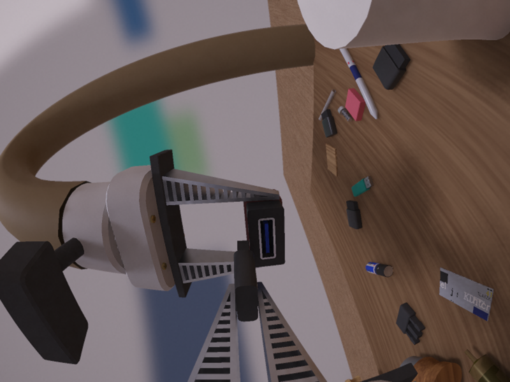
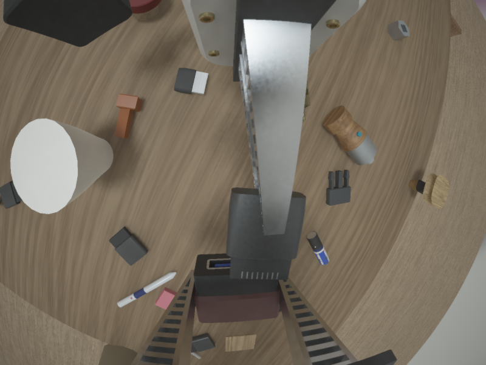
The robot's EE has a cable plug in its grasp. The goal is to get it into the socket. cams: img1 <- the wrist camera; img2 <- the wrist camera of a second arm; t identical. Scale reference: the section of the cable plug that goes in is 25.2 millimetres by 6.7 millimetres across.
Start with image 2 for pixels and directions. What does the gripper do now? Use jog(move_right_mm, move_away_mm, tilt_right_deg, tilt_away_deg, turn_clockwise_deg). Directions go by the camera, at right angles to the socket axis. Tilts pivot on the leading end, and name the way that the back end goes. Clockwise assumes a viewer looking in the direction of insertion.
jog(-10.8, 14.3, -7, 0, -2)
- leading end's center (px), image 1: (243, 256)
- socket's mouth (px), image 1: (267, 239)
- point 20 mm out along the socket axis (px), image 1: (272, 257)
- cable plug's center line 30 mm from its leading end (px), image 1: (246, 293)
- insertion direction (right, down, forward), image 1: [-0.08, -0.30, 0.95]
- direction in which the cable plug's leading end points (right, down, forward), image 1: [-0.08, -0.41, 0.91]
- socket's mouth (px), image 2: (234, 262)
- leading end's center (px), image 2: (258, 275)
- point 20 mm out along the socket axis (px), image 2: (233, 226)
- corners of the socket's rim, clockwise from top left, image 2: (209, 260), (259, 257), (261, 264), (208, 267)
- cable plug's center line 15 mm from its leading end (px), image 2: (262, 245)
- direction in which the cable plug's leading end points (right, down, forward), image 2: [-0.08, 0.98, 0.19]
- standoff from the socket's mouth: 2 mm
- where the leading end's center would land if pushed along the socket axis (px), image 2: (258, 278)
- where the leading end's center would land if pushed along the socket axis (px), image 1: (243, 255)
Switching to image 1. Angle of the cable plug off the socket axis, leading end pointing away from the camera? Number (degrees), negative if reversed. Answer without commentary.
-7
